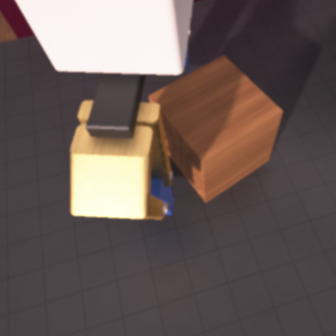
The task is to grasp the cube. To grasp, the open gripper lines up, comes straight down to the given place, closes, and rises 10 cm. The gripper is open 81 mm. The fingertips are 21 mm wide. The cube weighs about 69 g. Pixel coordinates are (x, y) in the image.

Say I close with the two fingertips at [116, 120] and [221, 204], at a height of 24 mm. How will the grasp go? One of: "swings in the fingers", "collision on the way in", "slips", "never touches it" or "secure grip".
slips
